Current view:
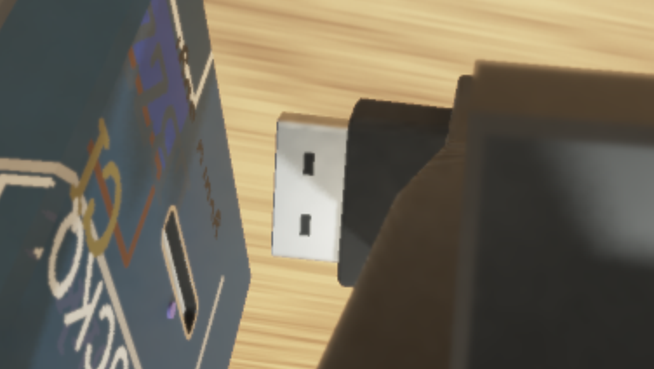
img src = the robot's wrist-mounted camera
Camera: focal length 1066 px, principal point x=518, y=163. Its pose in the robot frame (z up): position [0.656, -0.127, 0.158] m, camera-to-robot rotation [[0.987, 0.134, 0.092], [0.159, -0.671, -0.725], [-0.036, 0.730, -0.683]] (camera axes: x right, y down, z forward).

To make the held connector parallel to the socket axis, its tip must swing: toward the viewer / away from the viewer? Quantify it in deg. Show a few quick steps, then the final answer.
If it were straight, the held connector would be seen about 79° from end-on
It's seen about 81° from end-on
Its back end leans 81 - 79 = 2° away from the viewer, so its tip points toward the viewer
=> away, 2°
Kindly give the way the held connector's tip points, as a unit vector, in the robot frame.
[-1.00, -0.04, 0.00]
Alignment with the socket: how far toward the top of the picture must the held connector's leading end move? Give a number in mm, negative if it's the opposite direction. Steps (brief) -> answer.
Tip at x=276, y=184, socket at x=180, y=275
Gap along the axis ≈ 8.7 mm
Pushed straight in, it lands at x=210, y=179
Its miss has a component of 97.4 px toward the top of the picture
Scale that way ≈ 7.81 px/mm
Offset = 97.4 / 7.81 = 12.5 mm
=> -12.5
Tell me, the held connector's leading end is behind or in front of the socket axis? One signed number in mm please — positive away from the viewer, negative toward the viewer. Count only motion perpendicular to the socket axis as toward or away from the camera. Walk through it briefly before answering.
Tip at x=276, y=184, socket at x=180, y=275
Gap along the axis ≈ 8.7 mm
Pushed straight in, it lands at x=210, y=179
Its miss has a component of 20.5 px away from the viewer
Scale that way ≈ 2.05 px/mm
Offset = 20.5 / 2.05 = 10.0 mm
=> 10.0
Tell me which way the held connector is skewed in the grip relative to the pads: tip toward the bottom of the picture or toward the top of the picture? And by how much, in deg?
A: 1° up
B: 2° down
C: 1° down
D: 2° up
D
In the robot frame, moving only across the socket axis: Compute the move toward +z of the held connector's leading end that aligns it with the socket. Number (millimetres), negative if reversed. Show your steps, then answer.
Move toward the bottom of the picture ≈ 12.5 mm, along [0.05, -0.62, 0.78]
Move away from the viewer ≈ -10.0 mm, along [0.06, -0.78, -0.62]
z: 12.5 × 0.78 + -10.0 × -0.62 = 16.0 mm
=> 16.0
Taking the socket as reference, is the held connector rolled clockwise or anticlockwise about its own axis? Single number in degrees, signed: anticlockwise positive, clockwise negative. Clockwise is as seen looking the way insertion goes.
-25
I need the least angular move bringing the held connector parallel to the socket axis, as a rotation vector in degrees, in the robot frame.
[0, 0, 3]
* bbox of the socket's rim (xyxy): [163, 210, 196, 334]
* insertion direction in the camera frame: [-1.00, -0.08, -0.03]
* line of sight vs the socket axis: 75°
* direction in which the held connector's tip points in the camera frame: [-0.99, -0.11, -0.06]
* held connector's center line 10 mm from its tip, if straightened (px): x=350, y=190
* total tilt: 3°
